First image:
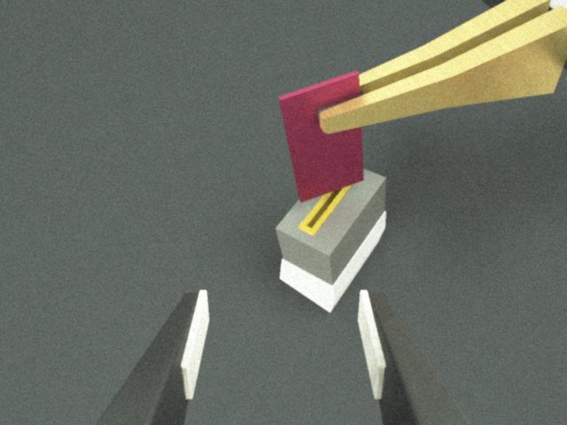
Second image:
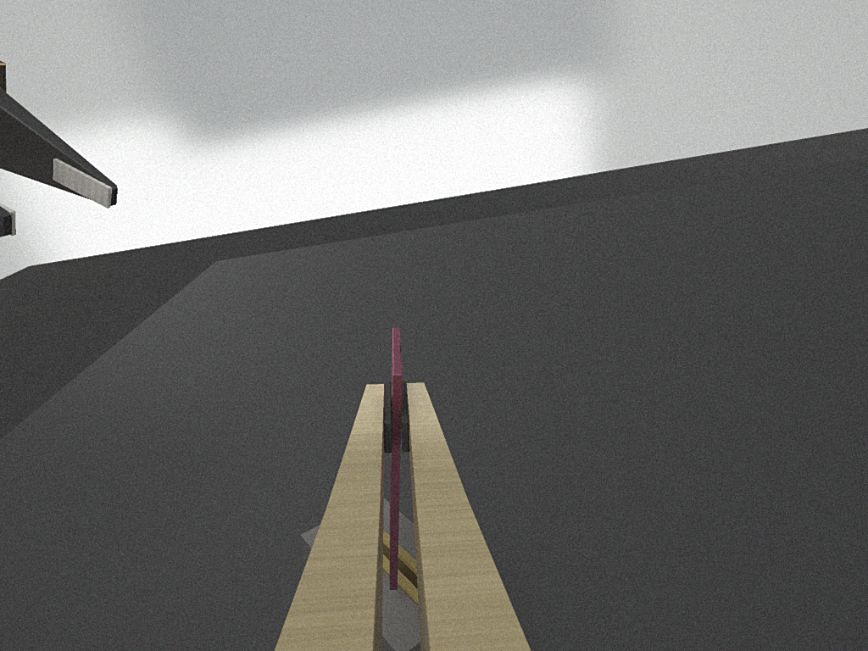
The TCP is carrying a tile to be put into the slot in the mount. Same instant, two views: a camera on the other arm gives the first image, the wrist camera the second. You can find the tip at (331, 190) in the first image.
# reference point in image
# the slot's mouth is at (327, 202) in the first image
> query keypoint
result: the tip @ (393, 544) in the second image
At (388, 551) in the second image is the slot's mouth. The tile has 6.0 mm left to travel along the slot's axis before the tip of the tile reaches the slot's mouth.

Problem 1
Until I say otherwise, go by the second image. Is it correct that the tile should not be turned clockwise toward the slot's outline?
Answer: Yes

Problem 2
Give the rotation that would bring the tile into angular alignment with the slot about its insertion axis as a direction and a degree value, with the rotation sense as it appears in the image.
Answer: anticlockwise 36 deg

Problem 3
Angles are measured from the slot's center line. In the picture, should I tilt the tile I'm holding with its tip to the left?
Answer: No

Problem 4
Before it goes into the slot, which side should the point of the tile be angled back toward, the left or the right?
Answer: It should be angled back toward the right.
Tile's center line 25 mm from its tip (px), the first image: (327, 155)
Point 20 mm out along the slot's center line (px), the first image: (325, 176)
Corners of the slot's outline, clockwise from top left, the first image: (343, 178), (348, 180), (311, 227), (306, 225)
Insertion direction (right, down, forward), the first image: [0.14, 0.59, 0.79]
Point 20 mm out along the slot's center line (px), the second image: (386, 500)
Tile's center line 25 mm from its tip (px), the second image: (394, 475)
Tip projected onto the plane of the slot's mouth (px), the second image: (393, 559)
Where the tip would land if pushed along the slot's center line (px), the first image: (332, 197)
